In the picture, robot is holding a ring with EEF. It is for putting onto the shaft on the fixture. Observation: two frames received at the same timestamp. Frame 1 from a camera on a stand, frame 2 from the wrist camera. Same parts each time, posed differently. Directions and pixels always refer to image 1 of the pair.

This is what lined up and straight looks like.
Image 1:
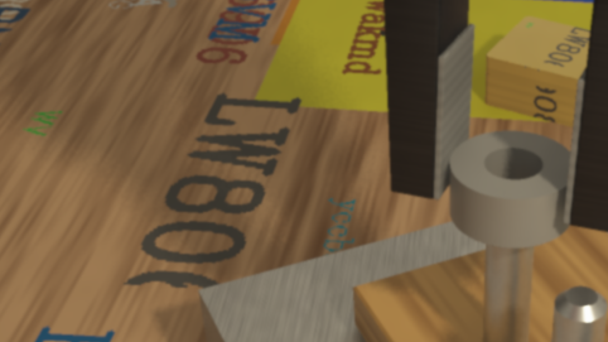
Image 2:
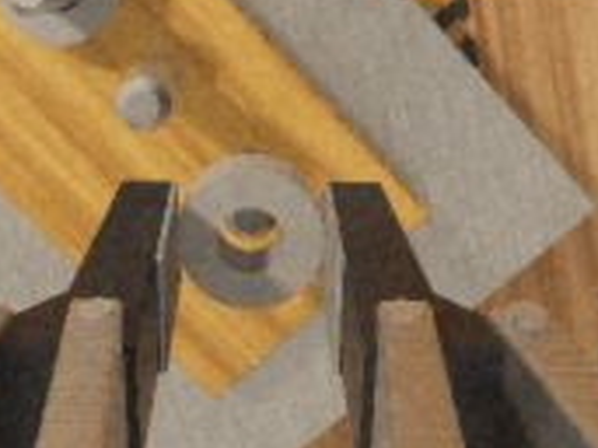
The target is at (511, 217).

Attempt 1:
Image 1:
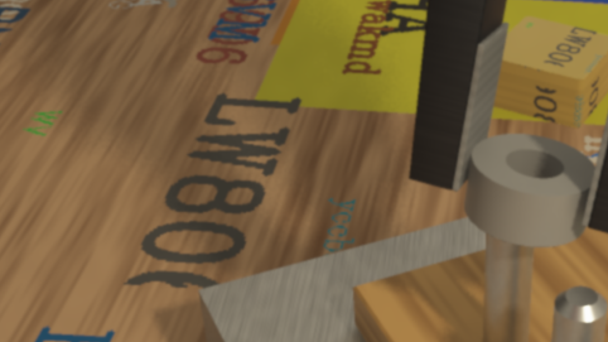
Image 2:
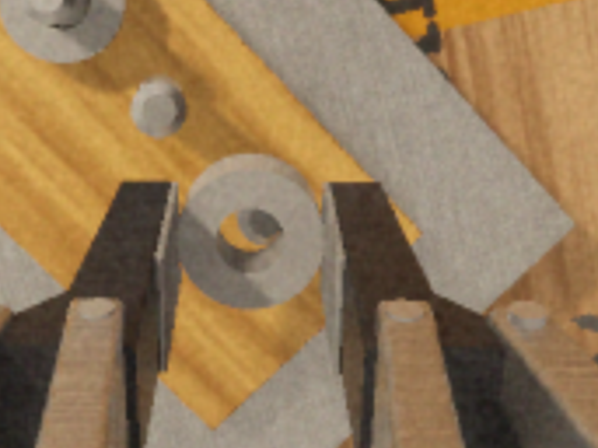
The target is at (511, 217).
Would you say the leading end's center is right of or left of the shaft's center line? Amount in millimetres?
2.9 mm right
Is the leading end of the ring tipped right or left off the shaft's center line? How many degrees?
7° left
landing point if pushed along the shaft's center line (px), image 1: (524, 222)
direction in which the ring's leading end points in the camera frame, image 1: [-0.18, 0.83, 0.53]

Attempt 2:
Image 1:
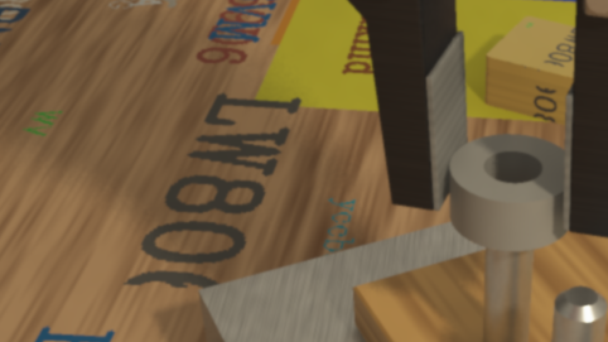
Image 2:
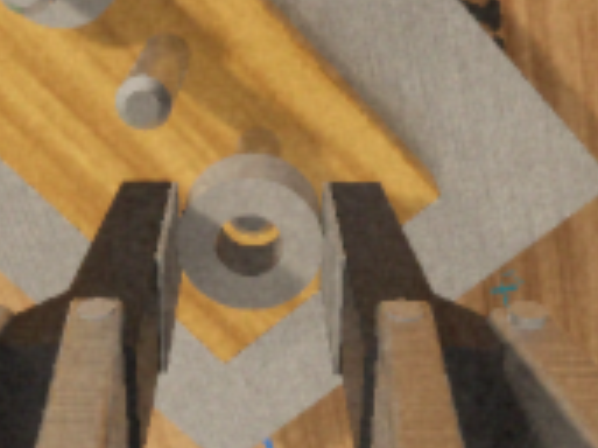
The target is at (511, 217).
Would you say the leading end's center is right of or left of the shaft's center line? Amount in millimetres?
0.0 mm
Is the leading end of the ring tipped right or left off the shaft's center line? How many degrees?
0°
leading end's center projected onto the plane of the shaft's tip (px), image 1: (511, 217)
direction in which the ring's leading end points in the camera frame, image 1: [-0.06, 0.79, 0.61]

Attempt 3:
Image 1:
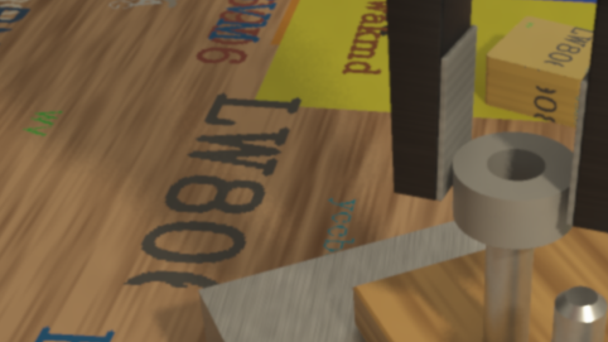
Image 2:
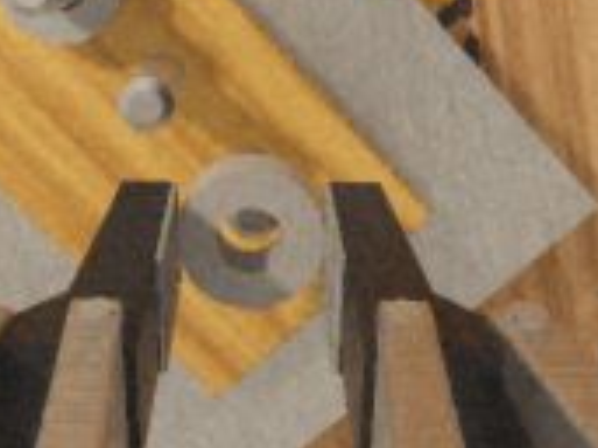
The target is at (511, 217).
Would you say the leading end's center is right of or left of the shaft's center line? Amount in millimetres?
0.6 mm right
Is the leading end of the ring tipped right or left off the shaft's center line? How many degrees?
0°
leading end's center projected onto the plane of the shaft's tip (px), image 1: (513, 217)
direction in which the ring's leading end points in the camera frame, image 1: [-0.06, 0.79, 0.61]

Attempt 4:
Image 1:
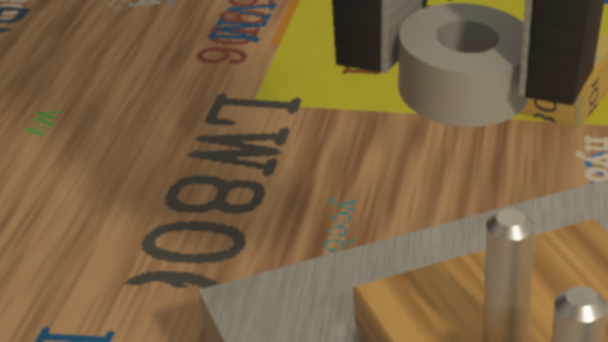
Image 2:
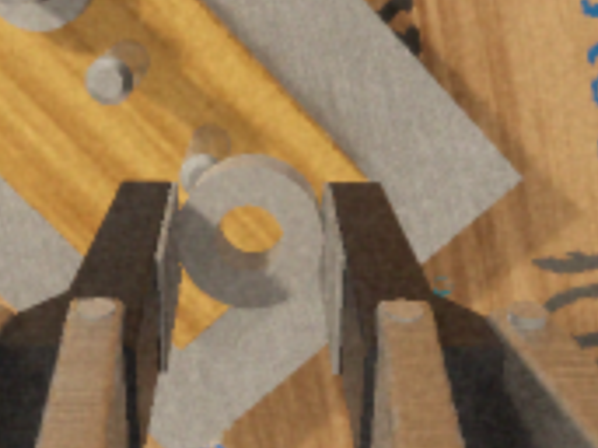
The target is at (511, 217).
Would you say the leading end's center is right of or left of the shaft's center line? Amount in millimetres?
10.2 mm left
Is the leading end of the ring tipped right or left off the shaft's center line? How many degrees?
3° left
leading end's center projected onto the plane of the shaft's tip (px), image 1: (462, 207)
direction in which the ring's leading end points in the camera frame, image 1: [-0.11, 0.75, 0.65]
